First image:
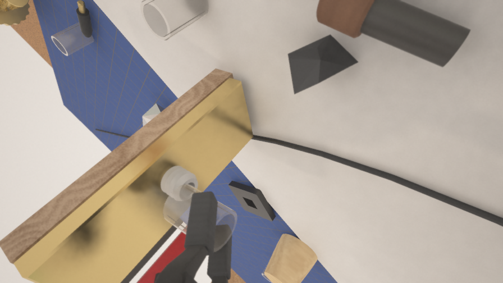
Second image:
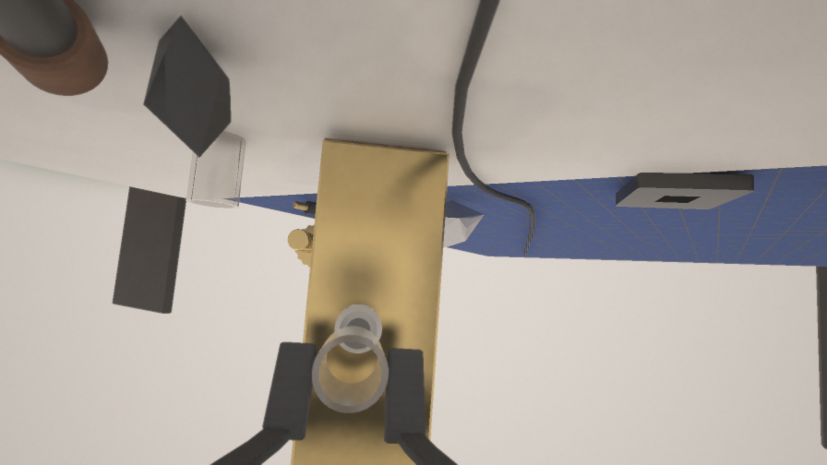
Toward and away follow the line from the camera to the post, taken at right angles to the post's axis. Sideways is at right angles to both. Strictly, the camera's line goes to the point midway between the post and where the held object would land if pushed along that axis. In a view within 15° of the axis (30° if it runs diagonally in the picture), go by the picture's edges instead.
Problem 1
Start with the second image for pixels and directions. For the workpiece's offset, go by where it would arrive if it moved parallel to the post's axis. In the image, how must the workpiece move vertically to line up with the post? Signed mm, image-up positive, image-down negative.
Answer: +9 mm

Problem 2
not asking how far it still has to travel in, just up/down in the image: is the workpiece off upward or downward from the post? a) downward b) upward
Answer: a

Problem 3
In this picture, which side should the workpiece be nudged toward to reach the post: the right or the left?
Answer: It should be nudged toward the right.

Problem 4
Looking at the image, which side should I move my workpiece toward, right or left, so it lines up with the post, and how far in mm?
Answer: Right, 2 mm

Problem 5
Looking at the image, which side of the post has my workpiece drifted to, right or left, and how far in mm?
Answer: Left, 2 mm
